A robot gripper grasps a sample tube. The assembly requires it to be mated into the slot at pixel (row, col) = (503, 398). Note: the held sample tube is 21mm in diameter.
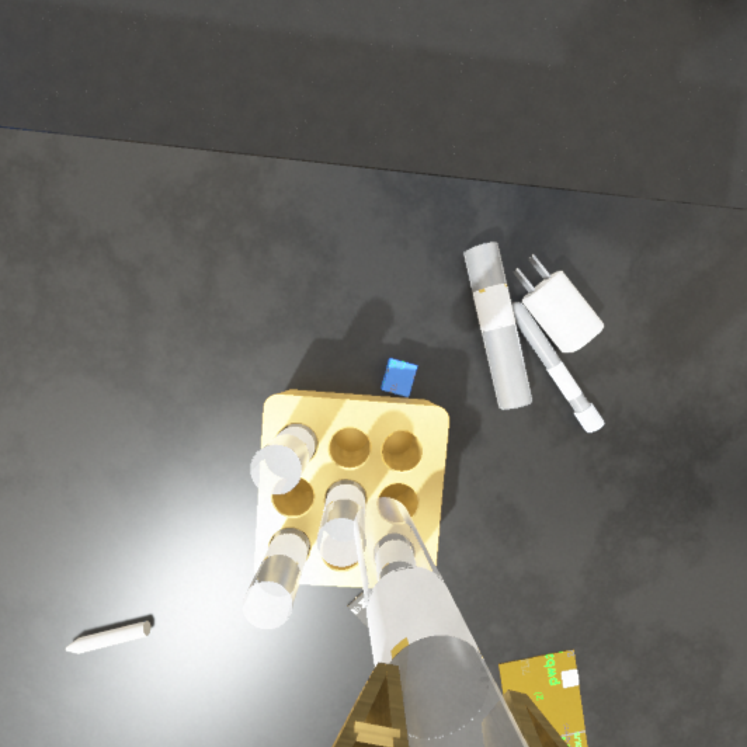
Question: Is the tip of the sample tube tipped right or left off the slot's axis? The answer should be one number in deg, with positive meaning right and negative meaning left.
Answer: -4
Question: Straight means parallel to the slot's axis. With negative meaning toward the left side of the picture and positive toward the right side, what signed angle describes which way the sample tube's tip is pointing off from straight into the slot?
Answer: -4°
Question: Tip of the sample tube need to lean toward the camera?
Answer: No
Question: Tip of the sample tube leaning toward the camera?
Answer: Yes
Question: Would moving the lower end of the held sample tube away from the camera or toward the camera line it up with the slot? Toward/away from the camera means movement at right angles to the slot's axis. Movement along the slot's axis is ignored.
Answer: Away
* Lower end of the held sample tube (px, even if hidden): (382, 524)
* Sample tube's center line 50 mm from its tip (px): (408, 605)
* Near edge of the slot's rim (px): (394, 484)
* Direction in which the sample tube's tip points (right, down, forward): [-0.12, -0.10, 0.99]
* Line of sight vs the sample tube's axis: 24°
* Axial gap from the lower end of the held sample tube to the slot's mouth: 78.2 mm
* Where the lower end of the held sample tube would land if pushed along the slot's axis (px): (374, 470)
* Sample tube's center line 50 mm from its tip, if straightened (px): (392, 599)
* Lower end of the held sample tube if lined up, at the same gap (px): (417, 572)
